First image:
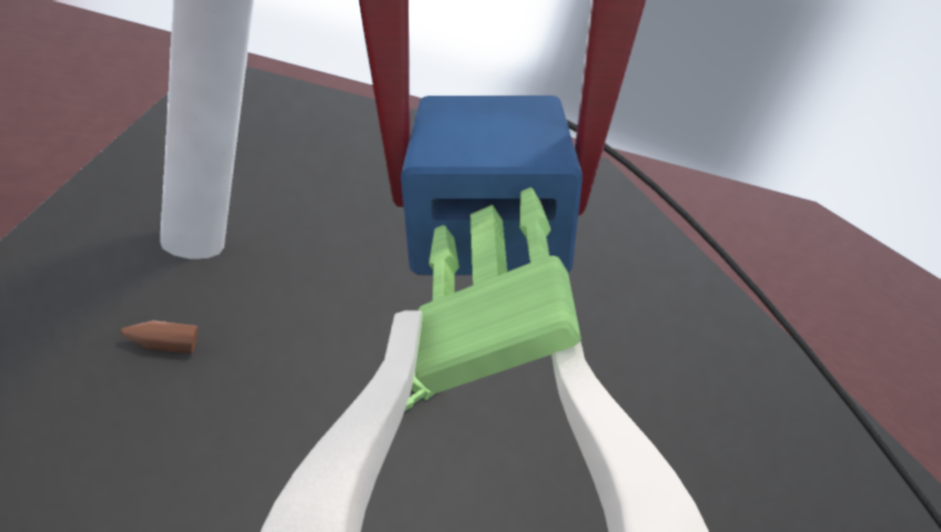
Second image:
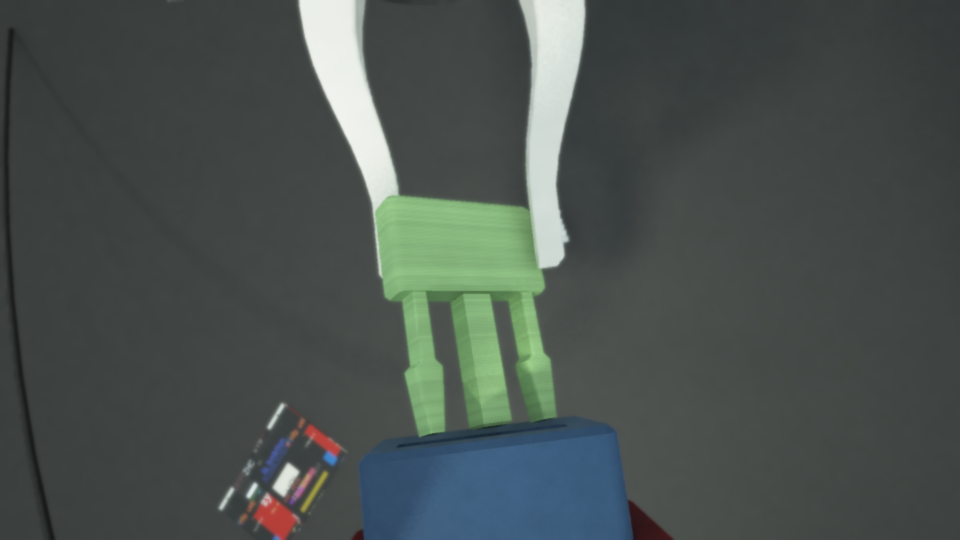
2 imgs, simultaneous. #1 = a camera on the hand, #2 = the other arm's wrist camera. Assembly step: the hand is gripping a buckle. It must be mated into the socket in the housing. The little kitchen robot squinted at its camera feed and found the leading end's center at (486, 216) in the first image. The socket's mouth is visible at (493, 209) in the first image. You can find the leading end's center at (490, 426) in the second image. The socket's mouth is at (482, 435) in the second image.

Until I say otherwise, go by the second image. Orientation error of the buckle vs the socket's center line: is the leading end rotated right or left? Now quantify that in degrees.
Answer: Right, 3 deg
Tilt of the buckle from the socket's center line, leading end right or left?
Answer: Right
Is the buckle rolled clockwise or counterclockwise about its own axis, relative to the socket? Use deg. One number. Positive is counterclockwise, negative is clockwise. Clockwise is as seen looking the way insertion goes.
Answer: 27
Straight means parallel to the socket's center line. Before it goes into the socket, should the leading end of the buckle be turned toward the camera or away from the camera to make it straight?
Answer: away
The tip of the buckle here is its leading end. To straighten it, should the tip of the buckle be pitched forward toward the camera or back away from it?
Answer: The tip should be pitched back away from the camera.
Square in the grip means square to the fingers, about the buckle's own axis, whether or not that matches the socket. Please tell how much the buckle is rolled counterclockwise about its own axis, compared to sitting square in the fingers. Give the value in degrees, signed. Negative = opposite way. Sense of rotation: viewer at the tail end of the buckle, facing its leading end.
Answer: 27
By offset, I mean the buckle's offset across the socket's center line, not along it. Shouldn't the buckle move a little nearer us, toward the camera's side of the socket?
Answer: Yes
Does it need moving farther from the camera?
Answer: No.
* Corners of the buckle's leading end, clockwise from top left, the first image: (433, 229), (531, 187), (540, 203), (444, 243)
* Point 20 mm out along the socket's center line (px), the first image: (494, 251)
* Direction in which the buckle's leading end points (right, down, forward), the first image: [-0.04, -0.69, 0.72]
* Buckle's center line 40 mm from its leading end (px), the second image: (460, 242)
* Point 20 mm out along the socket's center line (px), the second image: (470, 334)
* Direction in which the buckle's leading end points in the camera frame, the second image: [0.16, 0.94, -0.31]
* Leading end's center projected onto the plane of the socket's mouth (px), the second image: (491, 433)
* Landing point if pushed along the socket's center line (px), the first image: (486, 213)
